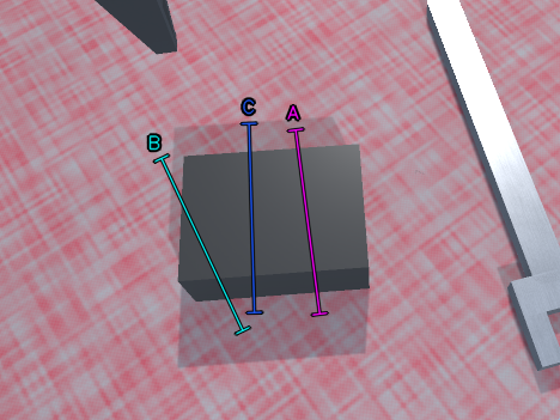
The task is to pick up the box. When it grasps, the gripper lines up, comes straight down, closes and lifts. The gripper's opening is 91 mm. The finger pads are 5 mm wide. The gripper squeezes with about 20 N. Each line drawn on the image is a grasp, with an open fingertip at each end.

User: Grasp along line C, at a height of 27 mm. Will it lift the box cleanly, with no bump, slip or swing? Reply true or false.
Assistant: true
